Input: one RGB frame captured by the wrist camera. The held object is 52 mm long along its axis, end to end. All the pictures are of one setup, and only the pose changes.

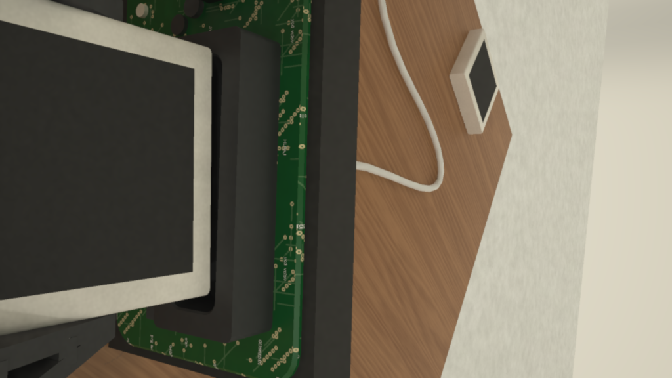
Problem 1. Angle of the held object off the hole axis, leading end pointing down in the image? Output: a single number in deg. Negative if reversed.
-1

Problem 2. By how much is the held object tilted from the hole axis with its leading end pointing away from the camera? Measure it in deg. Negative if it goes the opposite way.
0

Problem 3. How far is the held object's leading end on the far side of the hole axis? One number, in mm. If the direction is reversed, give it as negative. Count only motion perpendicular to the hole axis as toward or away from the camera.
0.0
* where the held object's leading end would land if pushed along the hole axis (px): [195, 171]

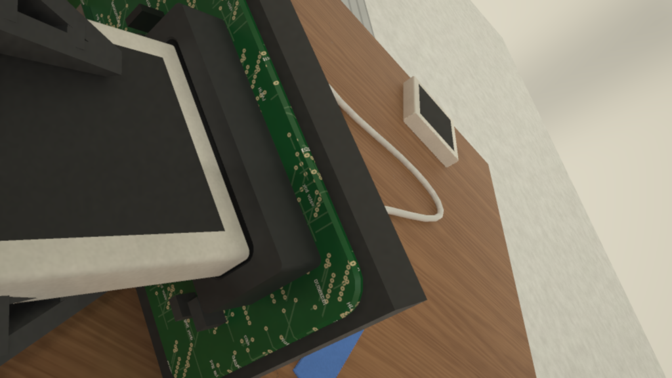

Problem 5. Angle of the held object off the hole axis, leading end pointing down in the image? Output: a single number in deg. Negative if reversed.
0

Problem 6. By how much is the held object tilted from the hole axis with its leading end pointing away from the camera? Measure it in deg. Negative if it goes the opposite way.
0

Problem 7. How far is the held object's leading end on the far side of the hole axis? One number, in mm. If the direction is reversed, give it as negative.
-1.1
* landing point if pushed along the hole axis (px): [195, 155]

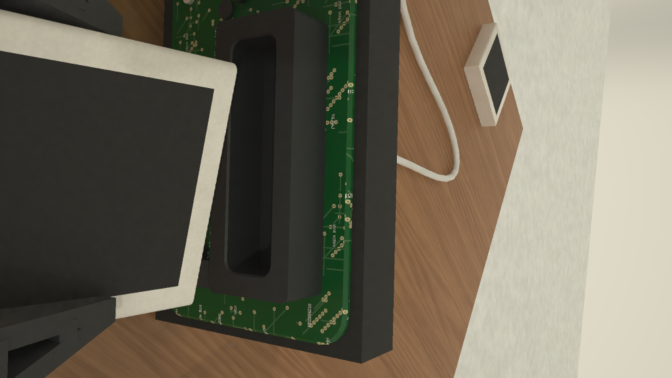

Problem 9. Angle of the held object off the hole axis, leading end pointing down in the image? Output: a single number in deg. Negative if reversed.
-2

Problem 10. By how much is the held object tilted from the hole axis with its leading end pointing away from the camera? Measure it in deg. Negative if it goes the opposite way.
-5

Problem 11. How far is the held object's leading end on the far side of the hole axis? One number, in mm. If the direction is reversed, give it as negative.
1.9
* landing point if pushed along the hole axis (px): [241, 185]

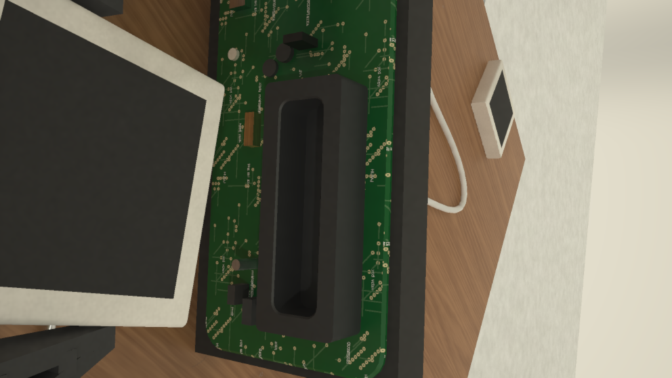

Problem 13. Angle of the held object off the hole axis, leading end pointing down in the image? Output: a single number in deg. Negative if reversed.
9

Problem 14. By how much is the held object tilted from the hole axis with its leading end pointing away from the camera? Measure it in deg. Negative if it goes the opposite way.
2

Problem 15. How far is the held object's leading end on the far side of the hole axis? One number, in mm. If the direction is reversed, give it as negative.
6.8
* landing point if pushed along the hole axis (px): [276, 205]

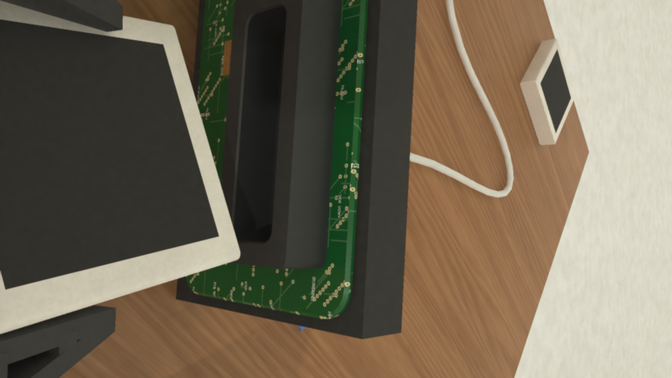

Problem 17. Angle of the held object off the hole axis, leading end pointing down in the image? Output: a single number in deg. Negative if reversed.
-9

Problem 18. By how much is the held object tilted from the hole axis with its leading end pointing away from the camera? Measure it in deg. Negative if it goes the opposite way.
12

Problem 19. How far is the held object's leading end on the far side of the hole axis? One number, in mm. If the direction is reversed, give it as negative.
2.4
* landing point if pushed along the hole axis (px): [244, 157]
